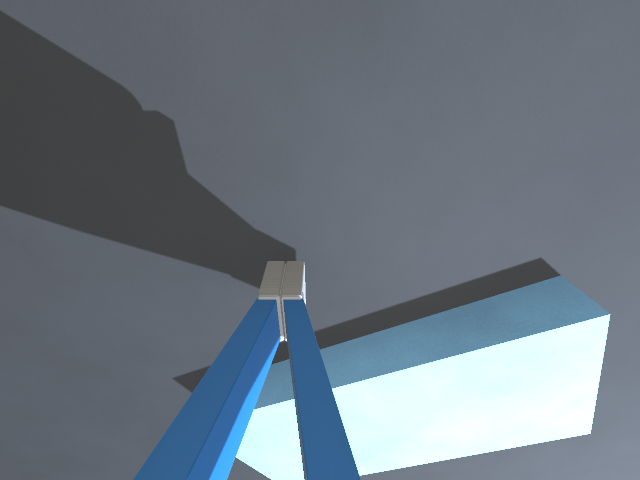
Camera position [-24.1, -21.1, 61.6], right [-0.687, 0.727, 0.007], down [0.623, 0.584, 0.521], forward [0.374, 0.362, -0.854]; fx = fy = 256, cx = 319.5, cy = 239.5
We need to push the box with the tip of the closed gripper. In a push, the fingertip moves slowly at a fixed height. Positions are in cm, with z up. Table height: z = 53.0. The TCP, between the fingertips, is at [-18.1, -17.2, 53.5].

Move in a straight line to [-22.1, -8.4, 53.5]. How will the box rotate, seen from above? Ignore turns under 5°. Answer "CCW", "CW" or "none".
CW

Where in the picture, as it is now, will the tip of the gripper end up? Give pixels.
[483, 332]

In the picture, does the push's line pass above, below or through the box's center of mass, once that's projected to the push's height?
Above it
